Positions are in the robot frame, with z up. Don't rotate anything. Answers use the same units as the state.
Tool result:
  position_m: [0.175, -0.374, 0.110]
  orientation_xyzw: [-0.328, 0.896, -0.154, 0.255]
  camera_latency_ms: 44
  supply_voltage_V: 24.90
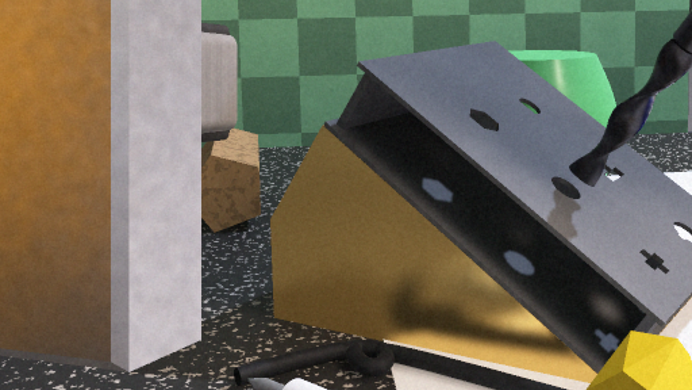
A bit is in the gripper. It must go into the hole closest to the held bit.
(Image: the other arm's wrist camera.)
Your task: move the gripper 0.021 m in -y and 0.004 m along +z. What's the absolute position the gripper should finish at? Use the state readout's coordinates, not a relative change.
[0.175, -0.395, 0.114]

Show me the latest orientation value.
[-0.328, 0.896, -0.154, 0.255]
